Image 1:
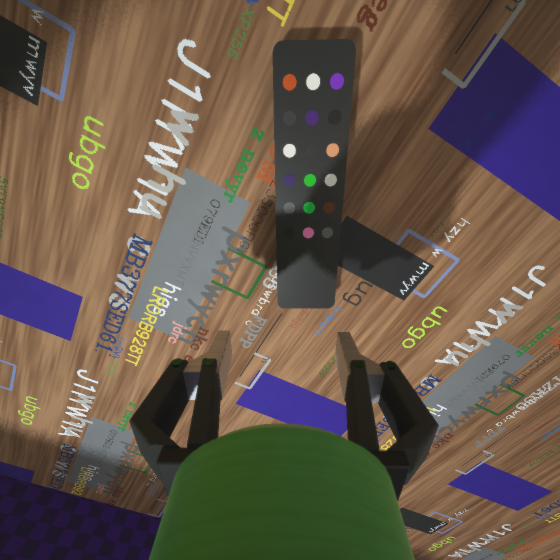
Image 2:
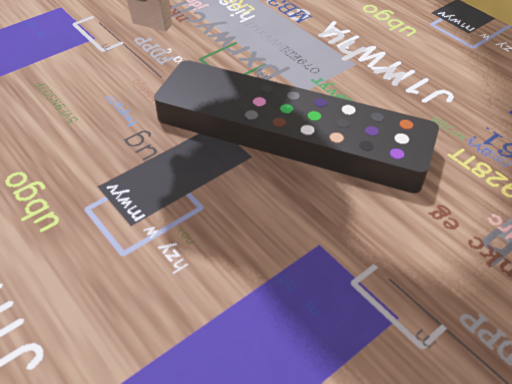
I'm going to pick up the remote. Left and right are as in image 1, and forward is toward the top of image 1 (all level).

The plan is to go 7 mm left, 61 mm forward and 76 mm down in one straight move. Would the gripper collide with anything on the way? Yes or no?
Yes
